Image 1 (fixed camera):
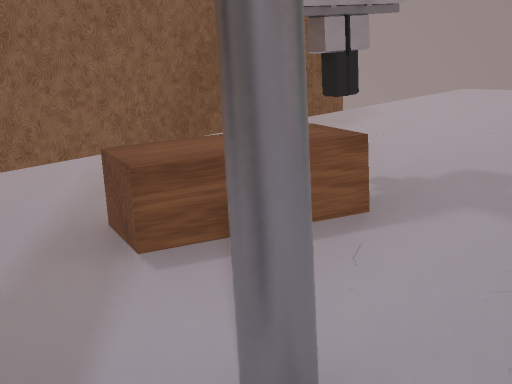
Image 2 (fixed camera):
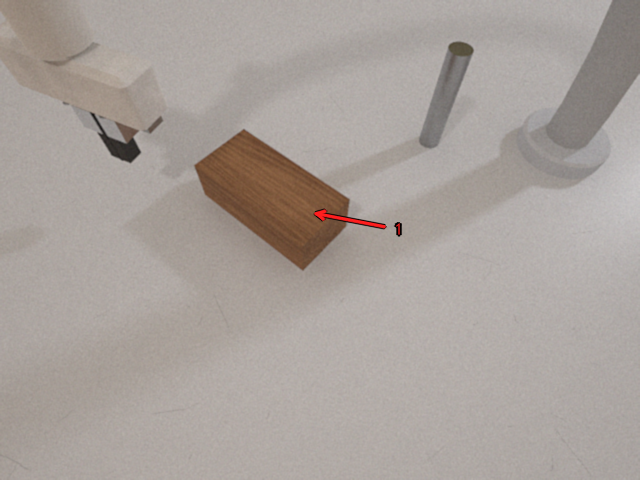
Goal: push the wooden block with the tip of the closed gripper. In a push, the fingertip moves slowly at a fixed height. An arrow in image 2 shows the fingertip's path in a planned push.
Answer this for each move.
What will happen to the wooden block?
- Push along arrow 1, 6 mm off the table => It slides, and turns clockwise by about 15° (seen from above).
